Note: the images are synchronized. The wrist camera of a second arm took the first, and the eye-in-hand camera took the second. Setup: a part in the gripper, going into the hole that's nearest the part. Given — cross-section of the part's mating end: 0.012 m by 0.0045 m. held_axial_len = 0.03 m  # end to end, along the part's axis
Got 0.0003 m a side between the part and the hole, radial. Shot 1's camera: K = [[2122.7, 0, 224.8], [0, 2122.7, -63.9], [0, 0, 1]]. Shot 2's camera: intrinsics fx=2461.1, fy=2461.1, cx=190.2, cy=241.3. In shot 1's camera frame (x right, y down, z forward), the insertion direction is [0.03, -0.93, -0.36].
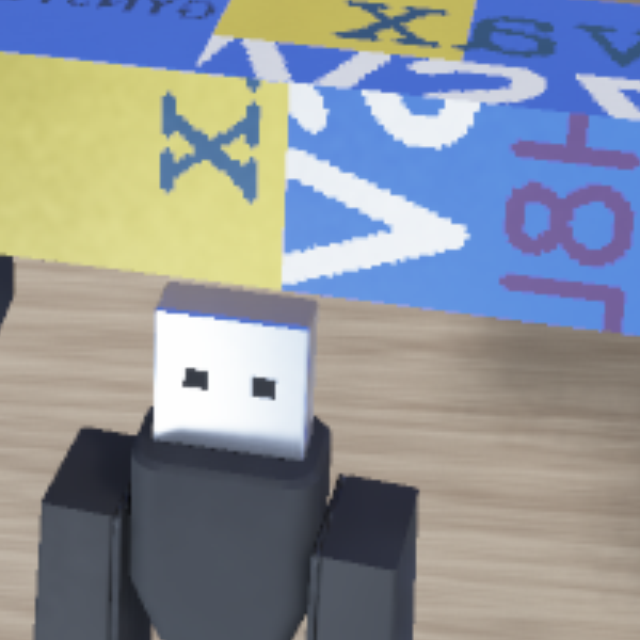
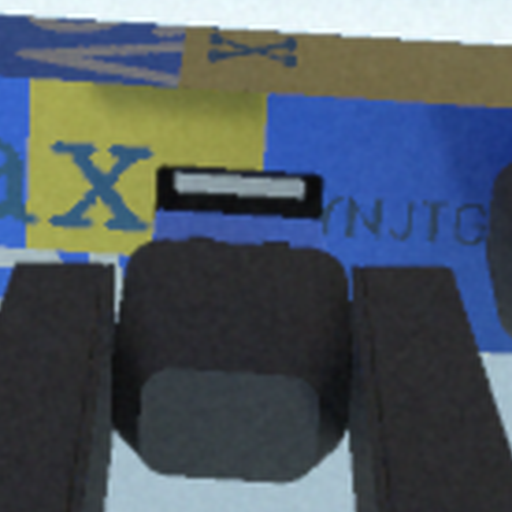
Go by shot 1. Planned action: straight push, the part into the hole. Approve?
Yes. It's lined up and straight, so push it straight in.

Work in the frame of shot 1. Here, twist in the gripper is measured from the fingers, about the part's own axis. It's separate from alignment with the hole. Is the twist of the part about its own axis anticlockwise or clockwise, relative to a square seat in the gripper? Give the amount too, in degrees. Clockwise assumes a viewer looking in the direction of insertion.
3° clockwise

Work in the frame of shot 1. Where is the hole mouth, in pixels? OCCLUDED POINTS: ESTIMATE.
(241,206)

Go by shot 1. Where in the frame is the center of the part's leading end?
(237,303)

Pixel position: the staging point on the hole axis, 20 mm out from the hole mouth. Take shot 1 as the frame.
(234,433)

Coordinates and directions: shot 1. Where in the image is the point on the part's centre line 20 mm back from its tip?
(229,521)

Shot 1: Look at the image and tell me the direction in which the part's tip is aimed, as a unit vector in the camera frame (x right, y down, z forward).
[0.03, -0.93, -0.36]

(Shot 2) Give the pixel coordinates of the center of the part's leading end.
(237,243)

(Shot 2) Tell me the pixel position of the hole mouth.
(238,200)

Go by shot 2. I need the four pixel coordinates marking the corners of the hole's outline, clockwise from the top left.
(156,163), (324,173), (320,237), (153,226)

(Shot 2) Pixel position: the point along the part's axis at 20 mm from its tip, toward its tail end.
(232,358)

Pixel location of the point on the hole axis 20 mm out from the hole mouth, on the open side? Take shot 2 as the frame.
(233,305)

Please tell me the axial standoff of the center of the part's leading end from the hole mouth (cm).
0.83

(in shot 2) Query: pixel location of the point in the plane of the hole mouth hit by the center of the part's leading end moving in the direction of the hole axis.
(239,202)

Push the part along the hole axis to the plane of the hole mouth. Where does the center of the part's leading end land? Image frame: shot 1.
(240,207)

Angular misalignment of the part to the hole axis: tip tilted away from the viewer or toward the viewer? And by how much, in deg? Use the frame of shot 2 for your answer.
0°

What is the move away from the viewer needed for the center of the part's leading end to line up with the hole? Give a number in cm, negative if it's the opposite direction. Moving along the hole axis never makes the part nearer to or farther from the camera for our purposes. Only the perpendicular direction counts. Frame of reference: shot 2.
-0.01

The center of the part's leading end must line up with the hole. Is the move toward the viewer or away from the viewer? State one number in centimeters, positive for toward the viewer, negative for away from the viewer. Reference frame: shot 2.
0.01
